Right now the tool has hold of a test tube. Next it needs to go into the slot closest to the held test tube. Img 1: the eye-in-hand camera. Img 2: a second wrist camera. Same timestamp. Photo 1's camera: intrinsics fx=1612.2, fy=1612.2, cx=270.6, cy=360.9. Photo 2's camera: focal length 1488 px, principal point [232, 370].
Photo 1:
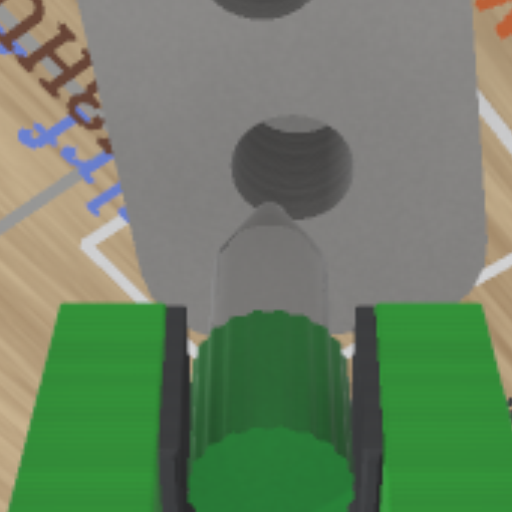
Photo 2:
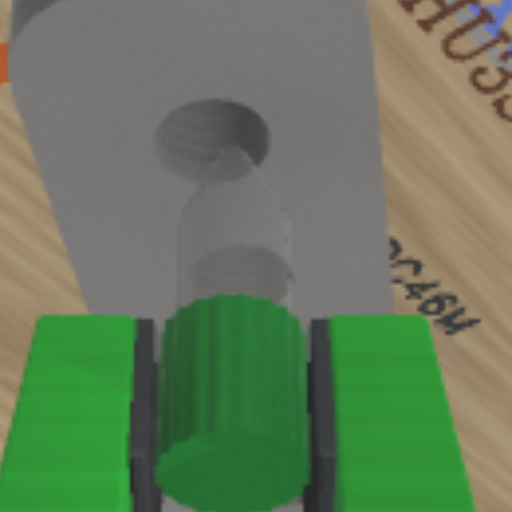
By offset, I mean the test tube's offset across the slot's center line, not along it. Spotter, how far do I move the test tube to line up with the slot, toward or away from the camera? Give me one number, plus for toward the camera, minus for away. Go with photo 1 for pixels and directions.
+2 mm
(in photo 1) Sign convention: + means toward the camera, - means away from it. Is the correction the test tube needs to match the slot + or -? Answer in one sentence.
The correction is +.
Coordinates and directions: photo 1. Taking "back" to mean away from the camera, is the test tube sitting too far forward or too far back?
too far back
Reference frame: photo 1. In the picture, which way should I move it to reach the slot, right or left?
right
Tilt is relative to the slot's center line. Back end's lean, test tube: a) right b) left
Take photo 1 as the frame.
a
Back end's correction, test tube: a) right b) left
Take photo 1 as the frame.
b
